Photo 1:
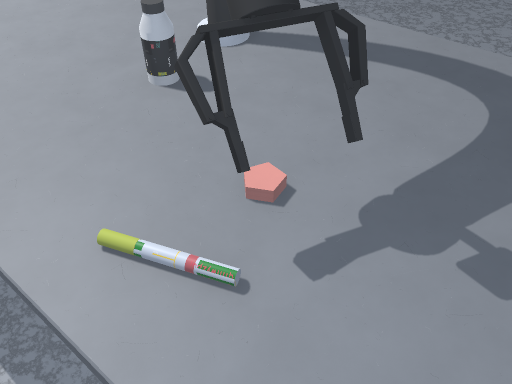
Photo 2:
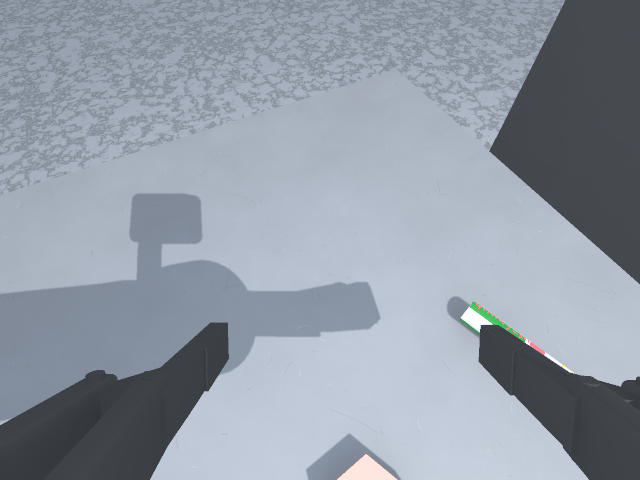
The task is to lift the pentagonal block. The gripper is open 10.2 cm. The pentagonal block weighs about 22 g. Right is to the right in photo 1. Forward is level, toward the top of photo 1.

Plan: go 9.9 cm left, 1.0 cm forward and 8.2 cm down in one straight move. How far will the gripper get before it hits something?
About 10.1 cm
